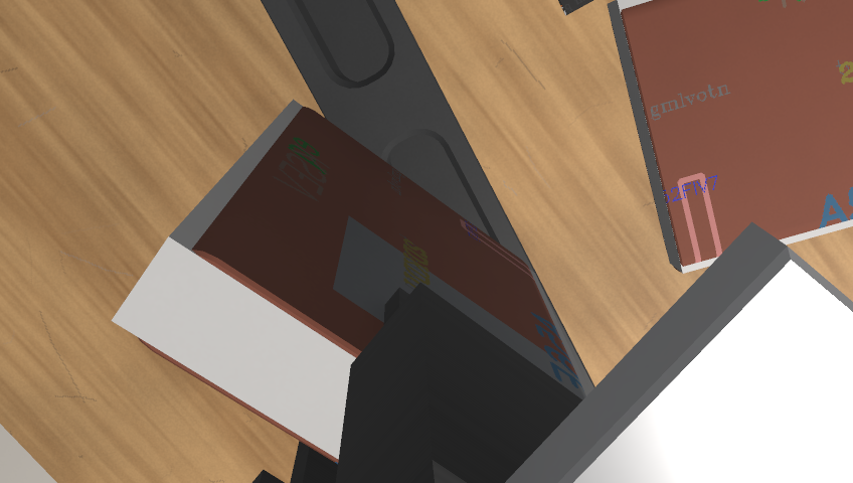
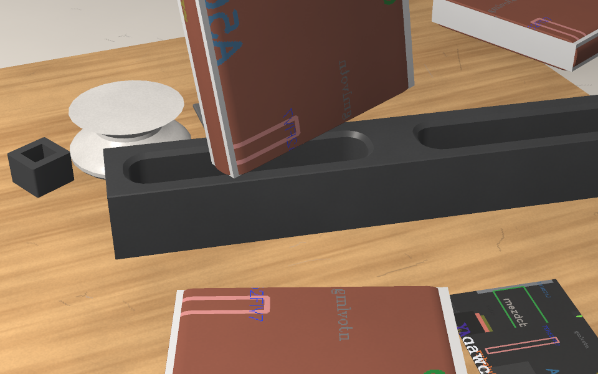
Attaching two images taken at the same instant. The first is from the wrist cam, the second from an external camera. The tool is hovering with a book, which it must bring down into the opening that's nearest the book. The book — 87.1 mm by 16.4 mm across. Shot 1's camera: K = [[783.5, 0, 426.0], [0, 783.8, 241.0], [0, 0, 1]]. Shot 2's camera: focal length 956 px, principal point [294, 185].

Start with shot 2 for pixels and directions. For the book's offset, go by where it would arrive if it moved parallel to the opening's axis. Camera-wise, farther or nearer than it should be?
Farther

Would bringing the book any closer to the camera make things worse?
No

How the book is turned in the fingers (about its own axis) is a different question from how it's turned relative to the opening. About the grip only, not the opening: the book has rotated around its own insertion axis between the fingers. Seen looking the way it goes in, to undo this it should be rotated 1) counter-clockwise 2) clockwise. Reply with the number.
2

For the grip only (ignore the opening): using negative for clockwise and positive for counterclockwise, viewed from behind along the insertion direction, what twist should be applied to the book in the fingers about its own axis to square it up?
-2°

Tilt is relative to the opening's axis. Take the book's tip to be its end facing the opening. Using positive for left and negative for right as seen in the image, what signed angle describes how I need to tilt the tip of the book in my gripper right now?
7°

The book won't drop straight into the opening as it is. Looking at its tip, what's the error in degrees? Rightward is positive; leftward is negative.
+7°

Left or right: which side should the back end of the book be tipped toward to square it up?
Right

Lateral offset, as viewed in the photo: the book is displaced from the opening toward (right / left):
Right

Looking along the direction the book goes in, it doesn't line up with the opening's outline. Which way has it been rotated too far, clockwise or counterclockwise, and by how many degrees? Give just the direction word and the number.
counterclockwise 25
